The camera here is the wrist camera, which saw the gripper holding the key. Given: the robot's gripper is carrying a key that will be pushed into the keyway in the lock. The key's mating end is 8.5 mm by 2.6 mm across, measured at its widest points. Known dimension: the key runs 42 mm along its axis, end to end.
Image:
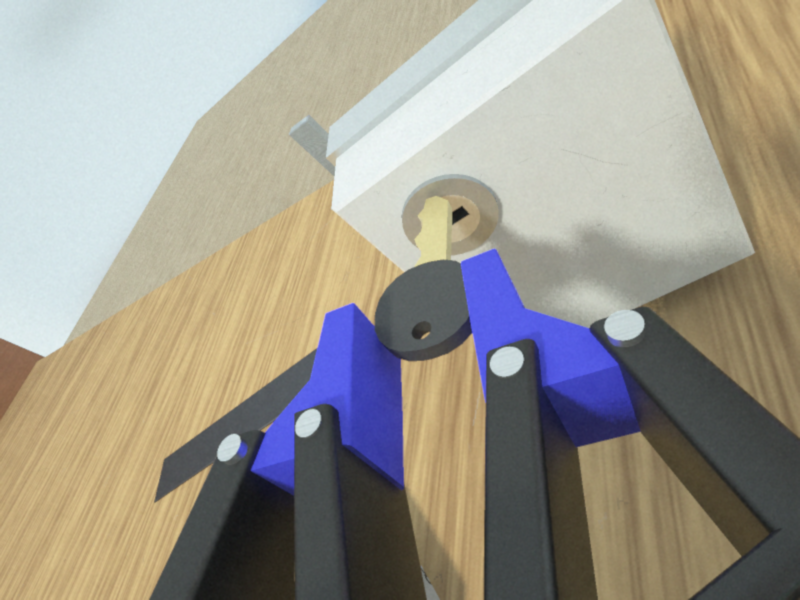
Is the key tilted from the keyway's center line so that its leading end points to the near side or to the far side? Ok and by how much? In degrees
Near side, 3 deg

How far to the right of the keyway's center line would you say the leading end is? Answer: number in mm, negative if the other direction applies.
-3

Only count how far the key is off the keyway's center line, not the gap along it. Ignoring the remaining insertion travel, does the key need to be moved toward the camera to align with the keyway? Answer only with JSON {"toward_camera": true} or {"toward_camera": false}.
{"toward_camera": false}

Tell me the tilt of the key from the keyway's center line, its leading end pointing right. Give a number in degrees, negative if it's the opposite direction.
+7

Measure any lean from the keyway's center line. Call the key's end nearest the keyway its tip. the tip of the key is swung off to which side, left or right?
right

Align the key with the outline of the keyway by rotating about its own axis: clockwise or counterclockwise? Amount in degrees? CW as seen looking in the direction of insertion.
Counterclockwise, 12 deg

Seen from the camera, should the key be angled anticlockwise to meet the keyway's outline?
Yes
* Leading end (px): [433, 201]
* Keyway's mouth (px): [450, 219]
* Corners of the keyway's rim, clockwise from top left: [431, 225], [462, 205], [469, 214], [439, 233]
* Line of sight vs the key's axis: 40 deg
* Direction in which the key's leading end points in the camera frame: [0.07, -0.78, 0.62]
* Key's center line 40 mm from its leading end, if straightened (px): [450, 335]
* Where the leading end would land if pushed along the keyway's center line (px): [432, 196]
